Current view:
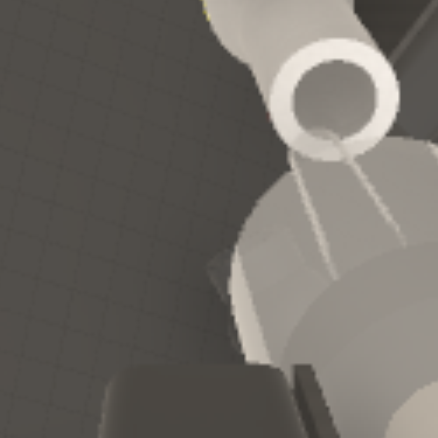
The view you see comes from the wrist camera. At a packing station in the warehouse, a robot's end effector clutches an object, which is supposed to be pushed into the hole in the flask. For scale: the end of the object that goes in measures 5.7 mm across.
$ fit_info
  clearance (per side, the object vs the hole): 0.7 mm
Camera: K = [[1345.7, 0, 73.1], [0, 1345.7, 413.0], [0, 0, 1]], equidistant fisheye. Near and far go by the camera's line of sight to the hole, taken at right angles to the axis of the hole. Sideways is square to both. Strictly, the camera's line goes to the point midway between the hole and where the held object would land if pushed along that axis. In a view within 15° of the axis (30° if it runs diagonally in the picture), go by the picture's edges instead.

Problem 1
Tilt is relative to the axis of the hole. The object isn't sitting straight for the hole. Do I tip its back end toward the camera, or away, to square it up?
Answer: Away
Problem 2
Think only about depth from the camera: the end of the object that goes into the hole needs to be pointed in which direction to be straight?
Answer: Toward the camera
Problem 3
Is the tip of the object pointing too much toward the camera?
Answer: No
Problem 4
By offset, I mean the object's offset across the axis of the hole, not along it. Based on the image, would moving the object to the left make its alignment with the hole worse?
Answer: Yes
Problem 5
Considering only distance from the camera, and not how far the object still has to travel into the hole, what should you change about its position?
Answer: Move it closer to the camera
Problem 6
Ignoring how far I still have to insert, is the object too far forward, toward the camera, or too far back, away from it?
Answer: It's too far back.
